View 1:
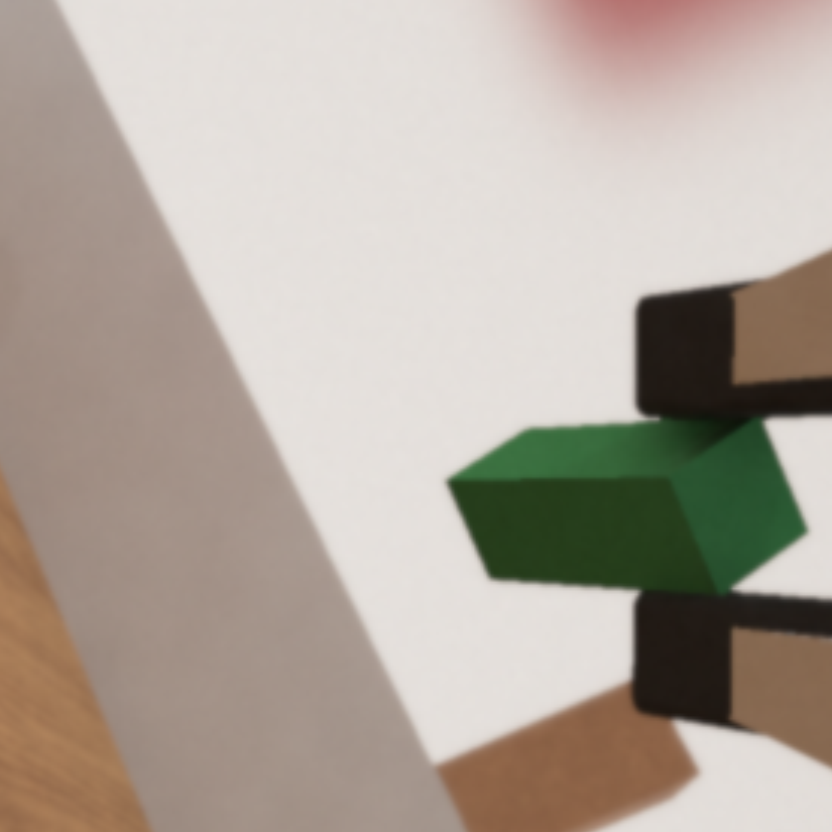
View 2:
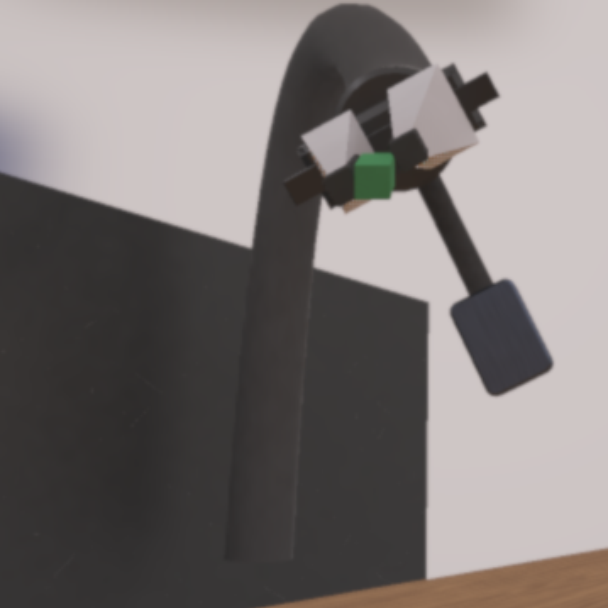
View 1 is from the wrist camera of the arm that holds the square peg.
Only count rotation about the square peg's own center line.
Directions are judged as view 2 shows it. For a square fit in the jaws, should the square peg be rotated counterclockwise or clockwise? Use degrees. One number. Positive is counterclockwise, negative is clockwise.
29
